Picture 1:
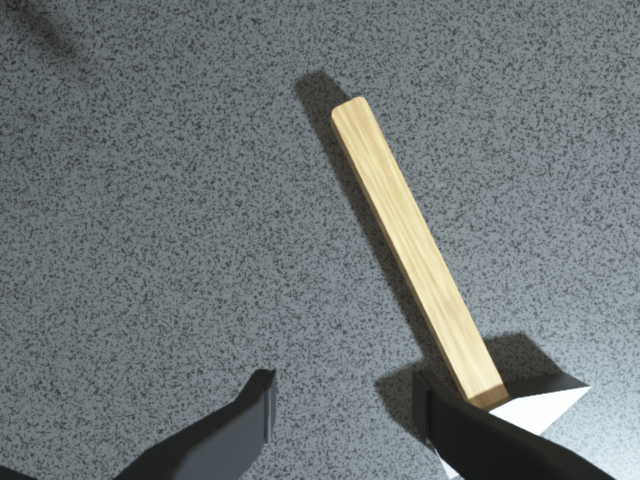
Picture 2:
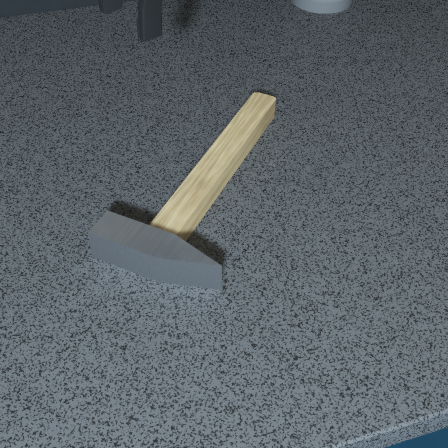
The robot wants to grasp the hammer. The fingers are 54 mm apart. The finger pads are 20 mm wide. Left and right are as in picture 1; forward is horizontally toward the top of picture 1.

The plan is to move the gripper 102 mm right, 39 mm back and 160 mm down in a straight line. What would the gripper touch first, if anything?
The hammer
